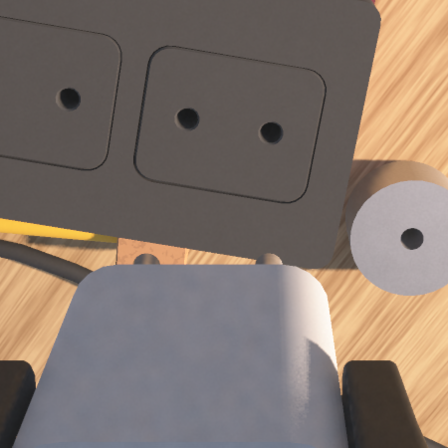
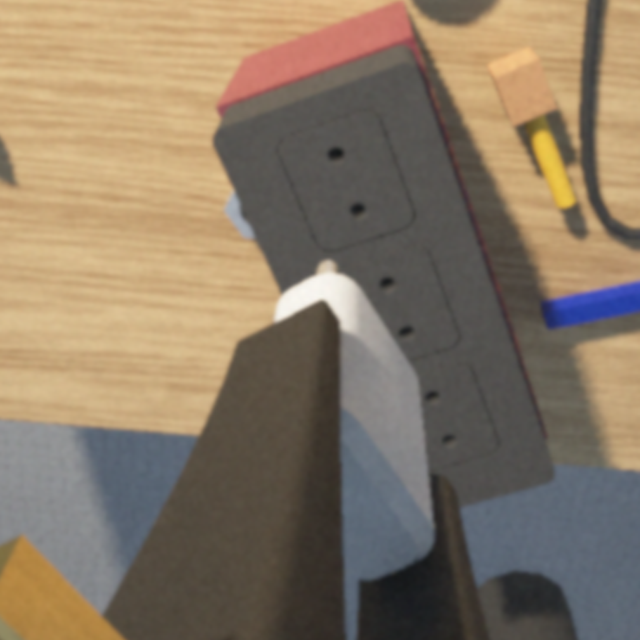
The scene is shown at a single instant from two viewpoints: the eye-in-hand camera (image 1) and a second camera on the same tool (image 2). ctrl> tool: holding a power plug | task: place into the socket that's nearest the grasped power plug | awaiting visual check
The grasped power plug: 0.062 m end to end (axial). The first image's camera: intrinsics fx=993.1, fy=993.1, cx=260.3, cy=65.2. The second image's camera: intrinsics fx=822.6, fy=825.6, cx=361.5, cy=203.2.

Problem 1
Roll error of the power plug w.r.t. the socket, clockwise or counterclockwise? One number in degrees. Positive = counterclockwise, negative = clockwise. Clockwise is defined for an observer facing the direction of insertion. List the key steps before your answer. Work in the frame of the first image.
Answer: Across its tip, its midline runs from (133, 264) to (281, 264)
Matched to the socket, that would run from (134, 253) to (280, 276)
So it's rolled about 10° counterclockwise
Final answer: 10
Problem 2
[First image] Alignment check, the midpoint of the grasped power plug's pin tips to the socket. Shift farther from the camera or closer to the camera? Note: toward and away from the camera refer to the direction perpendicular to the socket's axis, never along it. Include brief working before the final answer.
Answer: The first image: tip at (207, 264), socket at (228, 126)
The second image: tip at (350, 302), socket at (347, 183)
Let g be the gap along the axis, d the offset away from the first image's camera, and s the offset to the right in the first image
s ≈ -1.0 mm
In the first image it looks 21.9 mm out along the axis: 0.29 g + 0.96 d + 0.01 s = 21.9
In the second image it looks 26.0 mm out along the axis: 0.37 g - 0.41 d - 0.83 s = 26.0
Solving: g = 69.9 mm, d = 1.7 mm
Final answer: closer
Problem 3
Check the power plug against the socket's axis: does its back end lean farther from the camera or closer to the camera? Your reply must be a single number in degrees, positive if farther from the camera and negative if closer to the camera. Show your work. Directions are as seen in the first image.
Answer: Tip at (207, 264)
30 mm back along its center line: (195, 366)
If it were straight, that would be at (195, 366)
The difference has a component of 0.0 px closer to the camera
At about 7.1 px/mm, that's 0.0 / 7.1 = 0.0 mm
Its back end leans asin(0.0 / 30) = 0° that way
Final answer: 0
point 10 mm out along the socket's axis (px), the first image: (227, 139)
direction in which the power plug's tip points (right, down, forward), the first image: [0.00, -0.23, 0.97]
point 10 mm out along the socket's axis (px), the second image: (346, 196)
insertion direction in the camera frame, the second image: [0.00, -0.39, 0.92]
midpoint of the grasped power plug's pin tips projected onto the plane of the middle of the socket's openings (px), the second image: (353, 184)
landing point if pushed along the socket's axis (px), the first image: (223, 132)
